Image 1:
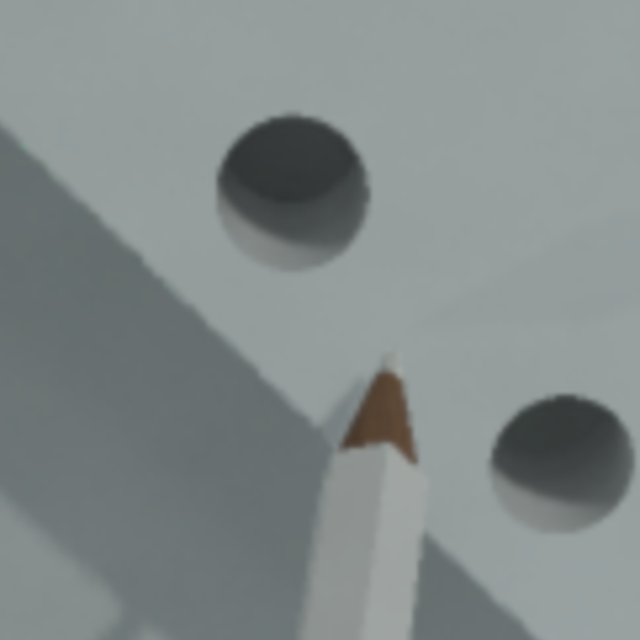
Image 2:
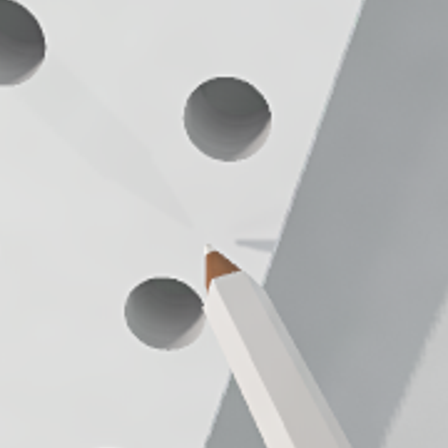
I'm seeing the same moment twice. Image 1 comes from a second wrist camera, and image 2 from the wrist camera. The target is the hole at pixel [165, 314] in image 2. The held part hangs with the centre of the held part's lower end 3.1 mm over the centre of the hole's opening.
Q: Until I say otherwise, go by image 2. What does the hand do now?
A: Swing the held part's tail end 16° left and 5° away from the camera, pivoting on its leading end. Move the held part 4.0 mm left and 14.6 mm away from the camera. Then push it straight in.
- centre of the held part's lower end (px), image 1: (392, 352)
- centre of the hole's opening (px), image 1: (292, 194)
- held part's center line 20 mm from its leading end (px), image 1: (372, 496)
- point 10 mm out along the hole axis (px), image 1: (293, 230)
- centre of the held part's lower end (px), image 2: (207, 246)
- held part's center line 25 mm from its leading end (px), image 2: (243, 317)
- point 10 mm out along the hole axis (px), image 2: (157, 344)
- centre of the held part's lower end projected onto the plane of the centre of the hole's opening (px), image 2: (209, 238)
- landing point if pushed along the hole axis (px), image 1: (390, 340)
